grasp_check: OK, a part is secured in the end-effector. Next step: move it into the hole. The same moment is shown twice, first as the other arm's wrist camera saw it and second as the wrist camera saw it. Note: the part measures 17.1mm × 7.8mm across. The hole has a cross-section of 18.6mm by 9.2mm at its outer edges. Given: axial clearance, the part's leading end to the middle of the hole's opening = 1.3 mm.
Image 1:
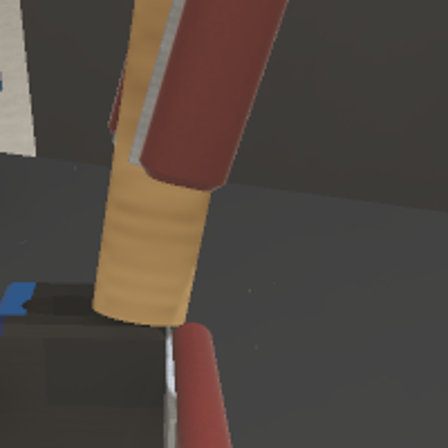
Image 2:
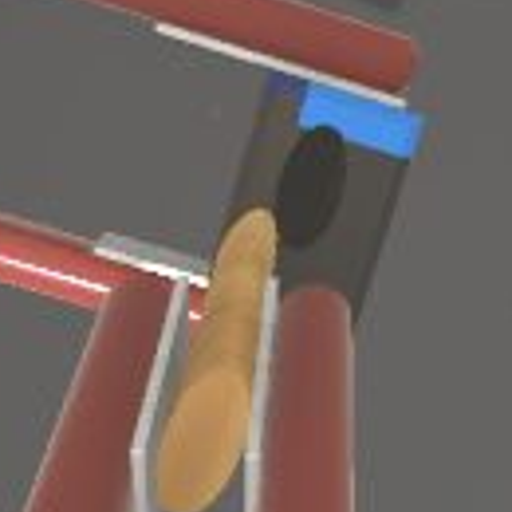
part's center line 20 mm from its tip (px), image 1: (156, 210)
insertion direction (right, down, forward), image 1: [-0.01, 0.90, 0.43]
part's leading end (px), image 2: (243, 264)
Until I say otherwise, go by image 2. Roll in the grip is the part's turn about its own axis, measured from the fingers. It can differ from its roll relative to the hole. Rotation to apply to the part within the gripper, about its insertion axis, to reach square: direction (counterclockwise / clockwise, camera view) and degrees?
counterclockwise, 19°
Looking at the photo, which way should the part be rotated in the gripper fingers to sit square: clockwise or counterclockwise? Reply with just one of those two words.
counterclockwise
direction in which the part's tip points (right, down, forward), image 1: [-0.15, 0.89, 0.44]
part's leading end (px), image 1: (138, 314)
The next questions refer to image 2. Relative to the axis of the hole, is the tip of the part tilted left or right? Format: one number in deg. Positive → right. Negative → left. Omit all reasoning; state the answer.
3
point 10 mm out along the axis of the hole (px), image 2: (313, 196)
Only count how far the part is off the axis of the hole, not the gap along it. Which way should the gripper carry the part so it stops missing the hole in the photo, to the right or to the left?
It should carry it to the right.
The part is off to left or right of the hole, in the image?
Left
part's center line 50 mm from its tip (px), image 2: (211, 406)
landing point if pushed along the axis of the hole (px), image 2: (243, 262)
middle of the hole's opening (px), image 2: (310, 187)
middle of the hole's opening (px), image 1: (70, 305)
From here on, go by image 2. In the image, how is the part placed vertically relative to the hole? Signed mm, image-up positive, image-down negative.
-10.8 mm
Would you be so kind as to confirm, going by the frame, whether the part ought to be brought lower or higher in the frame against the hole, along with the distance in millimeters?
Higher, 10.8 mm
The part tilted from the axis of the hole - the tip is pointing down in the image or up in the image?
up
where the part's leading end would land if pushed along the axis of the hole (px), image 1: (138, 320)
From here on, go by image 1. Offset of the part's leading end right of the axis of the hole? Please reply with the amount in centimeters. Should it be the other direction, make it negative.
1.28
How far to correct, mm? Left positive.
12.8 mm
